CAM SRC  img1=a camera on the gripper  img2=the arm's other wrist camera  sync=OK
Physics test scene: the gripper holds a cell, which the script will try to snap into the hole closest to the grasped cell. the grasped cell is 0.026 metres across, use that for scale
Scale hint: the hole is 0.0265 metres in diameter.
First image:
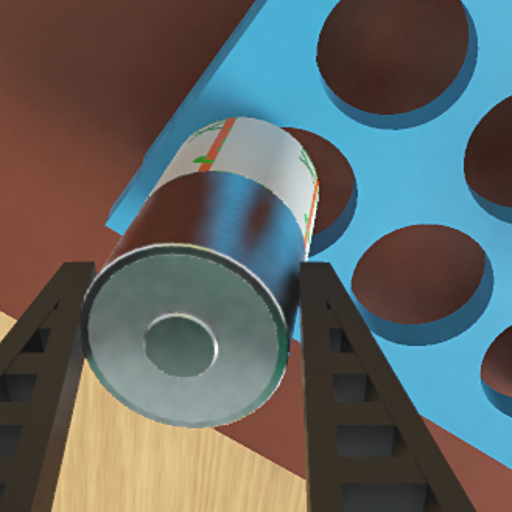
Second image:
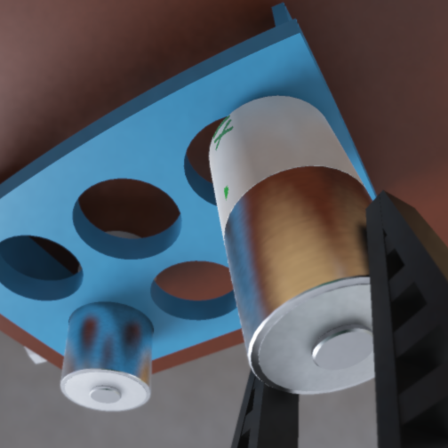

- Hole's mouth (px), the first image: (282, 196)
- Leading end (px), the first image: (244, 187)
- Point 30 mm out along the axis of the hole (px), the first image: (285, 286)
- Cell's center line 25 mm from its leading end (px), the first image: (218, 251)
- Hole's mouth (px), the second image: (245, 165)
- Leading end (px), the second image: (271, 151)
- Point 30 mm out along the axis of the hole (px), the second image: (254, 272)
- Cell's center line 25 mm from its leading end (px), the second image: (299, 227)
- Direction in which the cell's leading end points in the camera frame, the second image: [-0.27, -0.72, 0.64]
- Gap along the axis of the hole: 2 mm
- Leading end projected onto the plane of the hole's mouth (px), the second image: (271, 146)
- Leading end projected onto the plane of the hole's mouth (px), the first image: (244, 183)

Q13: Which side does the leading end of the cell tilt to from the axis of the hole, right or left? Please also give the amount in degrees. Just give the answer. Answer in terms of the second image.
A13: 6.5 deg left

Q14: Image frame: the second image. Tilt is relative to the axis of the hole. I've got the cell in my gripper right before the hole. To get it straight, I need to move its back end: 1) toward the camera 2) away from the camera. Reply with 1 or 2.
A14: 2

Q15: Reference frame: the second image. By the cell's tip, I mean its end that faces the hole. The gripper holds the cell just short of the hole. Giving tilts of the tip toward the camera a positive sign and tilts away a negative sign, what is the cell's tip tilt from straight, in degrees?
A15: -4.3°

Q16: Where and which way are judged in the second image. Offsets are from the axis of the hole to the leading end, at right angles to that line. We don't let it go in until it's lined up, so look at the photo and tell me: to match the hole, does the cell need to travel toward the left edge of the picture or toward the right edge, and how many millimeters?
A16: Toward the left edge, 6 mm

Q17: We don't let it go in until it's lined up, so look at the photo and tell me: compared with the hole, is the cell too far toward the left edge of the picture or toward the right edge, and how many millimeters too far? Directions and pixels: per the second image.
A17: Toward the right edge, 6 mm

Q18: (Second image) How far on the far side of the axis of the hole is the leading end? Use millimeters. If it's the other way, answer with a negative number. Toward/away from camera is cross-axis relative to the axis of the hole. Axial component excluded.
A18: -4

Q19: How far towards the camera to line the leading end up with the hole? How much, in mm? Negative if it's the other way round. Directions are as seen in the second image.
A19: -4
